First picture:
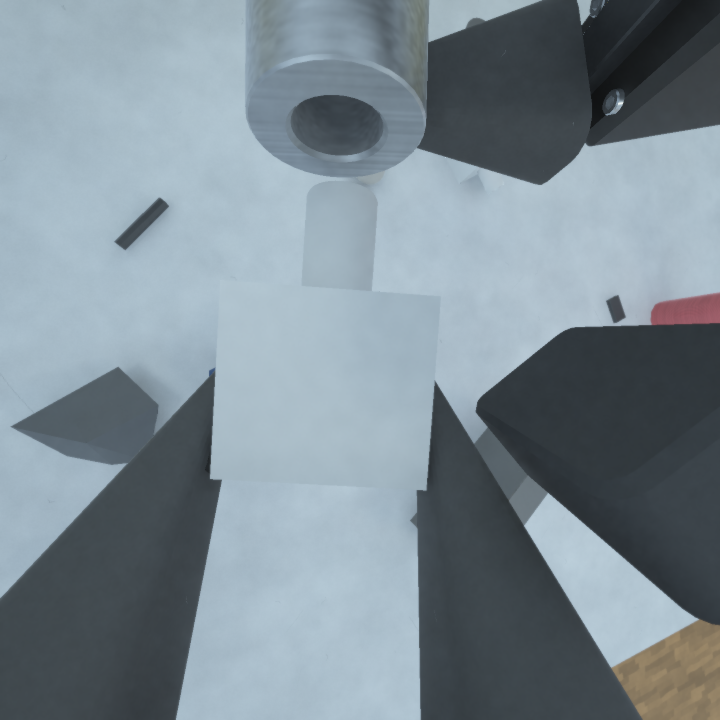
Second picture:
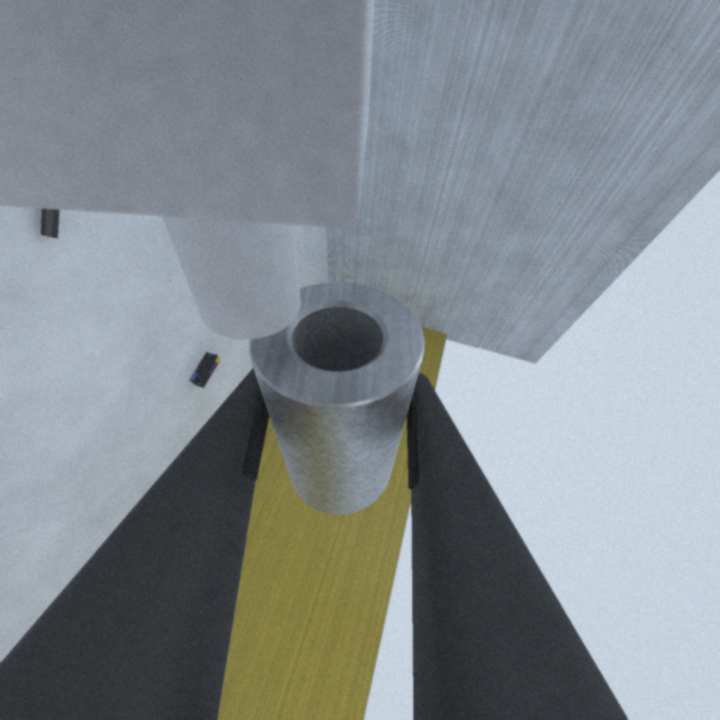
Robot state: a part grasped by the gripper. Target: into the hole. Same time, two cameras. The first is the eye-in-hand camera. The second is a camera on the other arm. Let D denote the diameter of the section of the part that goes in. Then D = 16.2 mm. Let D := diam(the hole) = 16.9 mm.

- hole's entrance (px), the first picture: (337,133)
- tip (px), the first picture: (342,198)
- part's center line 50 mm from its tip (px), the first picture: (328,415)
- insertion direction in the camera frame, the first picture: [0.02, -1.00, -0.05]
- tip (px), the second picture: (252,309)
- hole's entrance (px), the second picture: (337,332)
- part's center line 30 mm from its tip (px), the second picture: (197,75)
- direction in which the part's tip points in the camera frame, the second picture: [-0.05, 0.69, 0.72]
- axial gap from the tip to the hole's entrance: 5.2 mm
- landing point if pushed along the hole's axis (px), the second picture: (259,331)
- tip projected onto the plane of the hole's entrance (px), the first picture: (343,174)
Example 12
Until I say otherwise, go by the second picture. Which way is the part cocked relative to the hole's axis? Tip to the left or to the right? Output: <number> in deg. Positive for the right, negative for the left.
-1
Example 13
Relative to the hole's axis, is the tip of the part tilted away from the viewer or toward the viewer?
toward
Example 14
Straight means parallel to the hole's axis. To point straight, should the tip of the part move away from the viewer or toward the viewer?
away
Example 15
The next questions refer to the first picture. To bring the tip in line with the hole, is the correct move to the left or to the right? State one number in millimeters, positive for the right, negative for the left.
-1.3
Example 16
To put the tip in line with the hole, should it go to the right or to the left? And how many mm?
left, 1.3 mm
